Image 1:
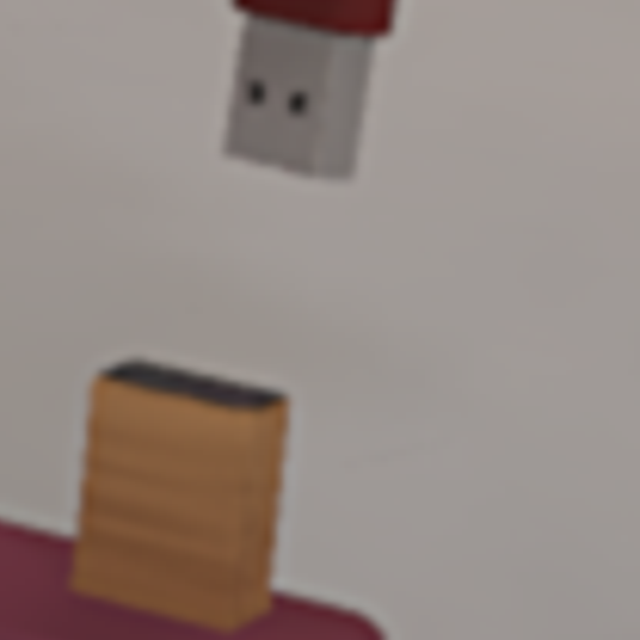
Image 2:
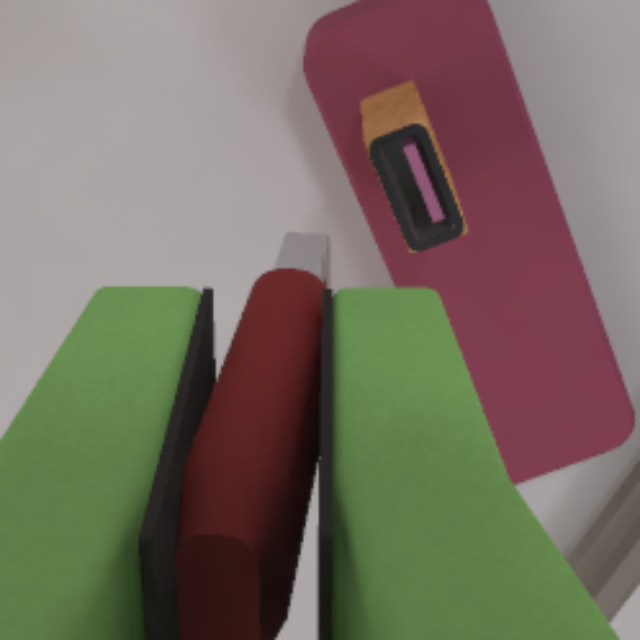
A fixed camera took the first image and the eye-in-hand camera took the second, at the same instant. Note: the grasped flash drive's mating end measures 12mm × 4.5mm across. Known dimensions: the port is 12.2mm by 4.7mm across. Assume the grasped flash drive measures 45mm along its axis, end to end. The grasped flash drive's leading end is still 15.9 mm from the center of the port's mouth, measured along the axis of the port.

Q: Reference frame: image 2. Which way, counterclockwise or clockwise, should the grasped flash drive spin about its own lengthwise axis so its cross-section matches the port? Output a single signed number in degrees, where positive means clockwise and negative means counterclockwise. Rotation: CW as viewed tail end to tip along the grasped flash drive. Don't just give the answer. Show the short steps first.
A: Across its tip, its midline runs from [286, 286] to [330, 288]
Matched to the port, that would run from [287, 294] to [329, 280]
So it's rolled about 23° clockwise
Answer: -23
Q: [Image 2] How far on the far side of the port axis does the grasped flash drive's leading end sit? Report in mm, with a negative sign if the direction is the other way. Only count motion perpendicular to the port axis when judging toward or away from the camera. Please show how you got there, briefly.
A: Image 2: tip at [308, 287], port at [417, 188]
Image 1: tip at [287, 168], port at [191, 385]
Let g be the gap along the axis, d the offset away from image 2's camera, and s the offset to the right in image 2
s ≈ -12.2 mm
In image 2 it looks 7.3 mm out along the axis: 0.34 g + 0.93 d + 0.14 s = 7.3
In image 1 it looks 18.3 mm out along the axis: 0.97 g + 0.19 d - 0.18 s = 18.3
Solving: g = 15.8 mm, d = 3.9 mm
Answer: 3.9
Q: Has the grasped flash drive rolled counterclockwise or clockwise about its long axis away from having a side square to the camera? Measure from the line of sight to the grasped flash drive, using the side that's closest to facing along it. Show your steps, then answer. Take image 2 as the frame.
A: Across its tip, its midline runs from [286, 286] to [330, 288]
Square to the camera, that would run from [286, 281] to [330, 293]
So it's rolled about 14° counterclockwise
Answer: Counterclockwise
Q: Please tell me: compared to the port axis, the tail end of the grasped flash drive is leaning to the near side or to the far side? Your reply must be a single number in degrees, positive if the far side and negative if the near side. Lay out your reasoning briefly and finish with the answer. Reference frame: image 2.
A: Tip at [308, 287]
30 mm back along its center line: [259, 465]
If it were straight, that would be at [300, 451]
The difference has a component of 11.5 px to the far side
At about 11.41 px/mm, that's 11.5 / 11.41 = 1.0 mm
Its tail end leans asin(1.0 / 30) = 2° that way, so its tip points to the near side
Answer: 2
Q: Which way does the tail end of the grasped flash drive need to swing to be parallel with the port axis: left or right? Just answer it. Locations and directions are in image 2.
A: Right
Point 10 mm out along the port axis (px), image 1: [204, 262]
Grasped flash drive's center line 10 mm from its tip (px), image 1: [305, 48]
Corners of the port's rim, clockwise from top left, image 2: [377, 148], [417, 132], [455, 228], [417, 243]
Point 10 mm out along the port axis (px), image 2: [423, 220]
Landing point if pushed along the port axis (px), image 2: [311, 229]
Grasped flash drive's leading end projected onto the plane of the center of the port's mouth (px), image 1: [267, 356]
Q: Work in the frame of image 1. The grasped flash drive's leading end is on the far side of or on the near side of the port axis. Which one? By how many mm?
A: Far side, 11.4 mm
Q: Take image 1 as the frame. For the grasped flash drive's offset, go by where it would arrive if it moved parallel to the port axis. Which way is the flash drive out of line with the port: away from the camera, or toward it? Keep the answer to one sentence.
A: It is out of line away from the camera.
